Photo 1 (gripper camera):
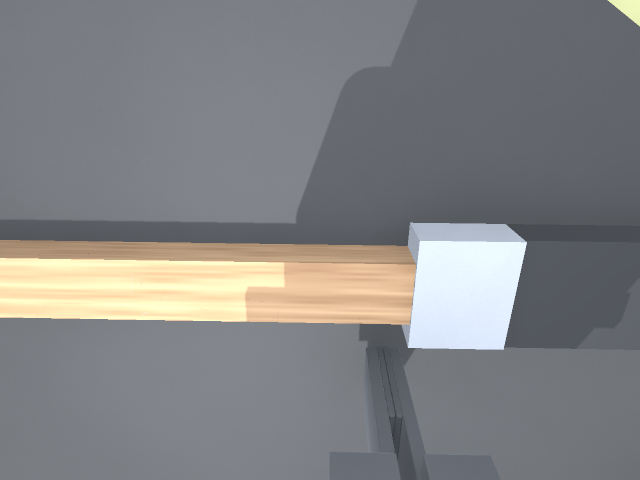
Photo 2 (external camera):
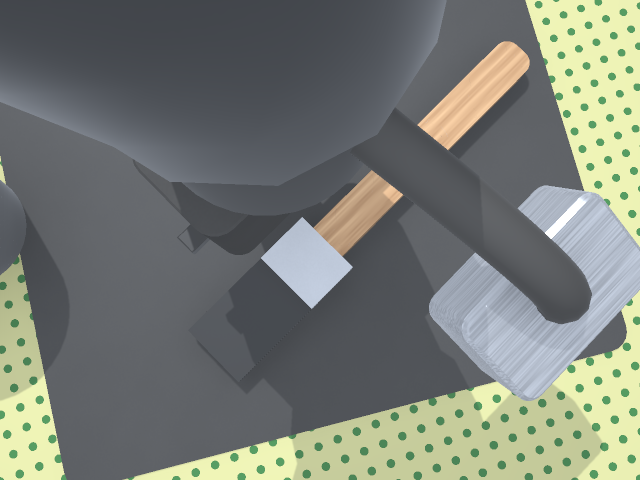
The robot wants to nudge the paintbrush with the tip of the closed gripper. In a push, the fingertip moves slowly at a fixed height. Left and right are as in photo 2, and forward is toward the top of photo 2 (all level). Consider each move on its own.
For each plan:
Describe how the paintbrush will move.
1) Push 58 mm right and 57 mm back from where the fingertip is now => It slides, and turns counterclockwise by about 30° (seen from above).
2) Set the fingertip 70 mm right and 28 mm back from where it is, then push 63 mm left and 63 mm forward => It slides, and turns counterclockwise by about 40° (seen from above).
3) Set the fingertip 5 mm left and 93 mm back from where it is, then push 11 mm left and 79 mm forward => It slides, and turns clockwise by about 30° (seen from above).
